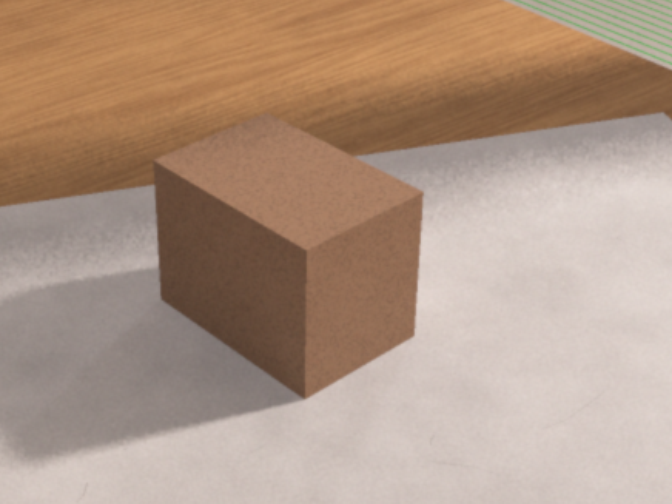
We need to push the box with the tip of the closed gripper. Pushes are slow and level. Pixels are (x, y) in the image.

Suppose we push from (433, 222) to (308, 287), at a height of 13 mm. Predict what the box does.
It slides, and turns clockwise by about 15° (seen from above).
